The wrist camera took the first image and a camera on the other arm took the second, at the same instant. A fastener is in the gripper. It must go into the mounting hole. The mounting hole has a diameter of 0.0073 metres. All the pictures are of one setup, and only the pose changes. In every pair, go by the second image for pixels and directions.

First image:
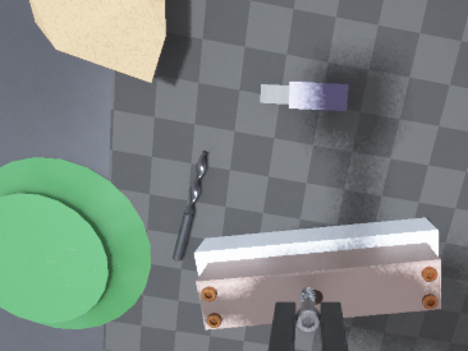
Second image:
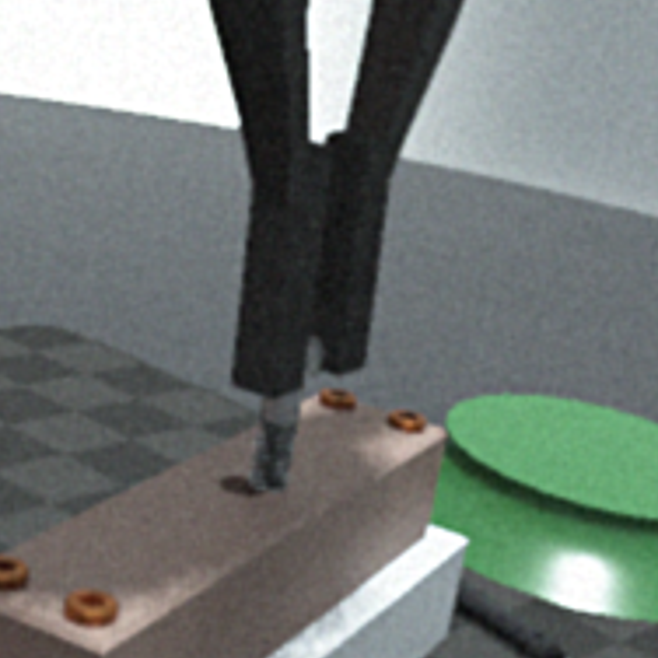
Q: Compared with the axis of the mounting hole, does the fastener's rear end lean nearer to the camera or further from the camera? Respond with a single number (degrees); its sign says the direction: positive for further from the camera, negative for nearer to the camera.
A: -1
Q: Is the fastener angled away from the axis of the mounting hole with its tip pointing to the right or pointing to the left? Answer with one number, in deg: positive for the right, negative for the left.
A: -1
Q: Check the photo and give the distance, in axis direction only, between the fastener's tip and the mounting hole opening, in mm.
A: 0.2 mm

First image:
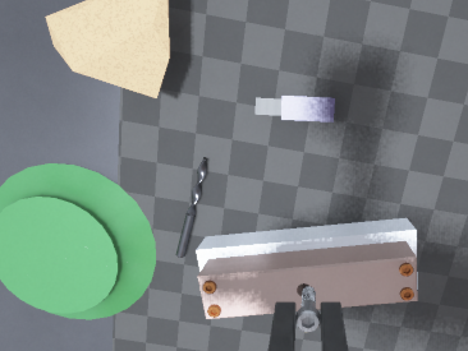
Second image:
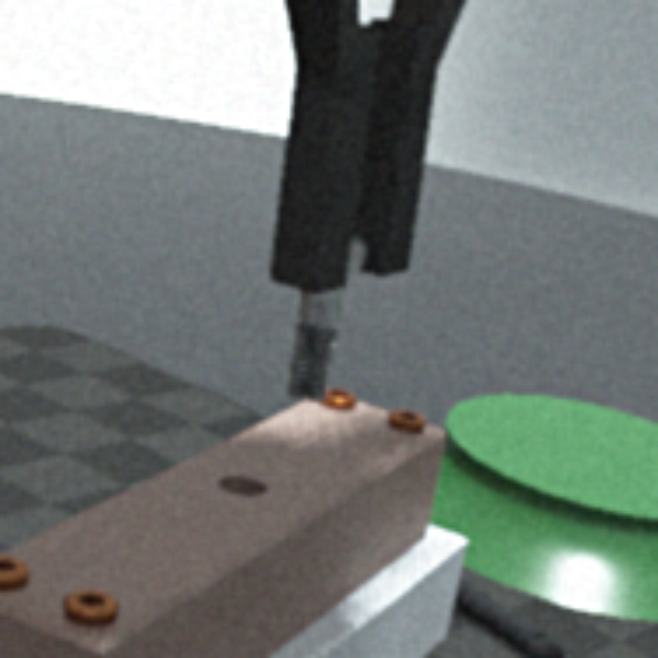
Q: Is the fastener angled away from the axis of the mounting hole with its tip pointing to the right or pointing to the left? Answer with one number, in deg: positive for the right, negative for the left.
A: -2
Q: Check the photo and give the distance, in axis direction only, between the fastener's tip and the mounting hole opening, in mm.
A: 17.6 mm
